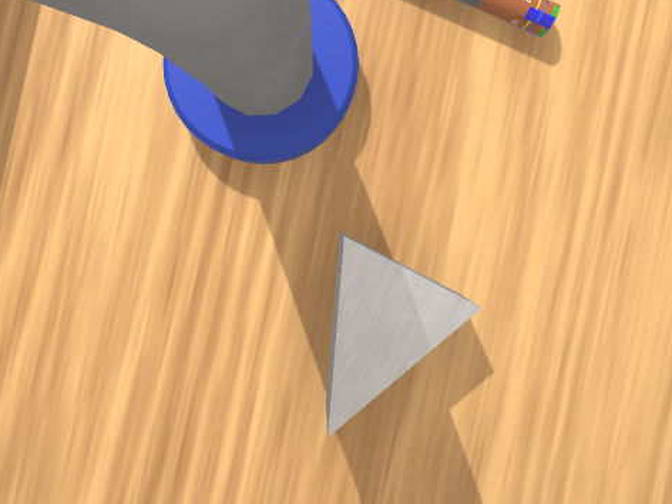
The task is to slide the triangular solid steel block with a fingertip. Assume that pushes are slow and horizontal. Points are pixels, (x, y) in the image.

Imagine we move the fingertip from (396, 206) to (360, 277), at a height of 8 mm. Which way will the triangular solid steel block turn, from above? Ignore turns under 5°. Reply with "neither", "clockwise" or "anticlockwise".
anticlockwise
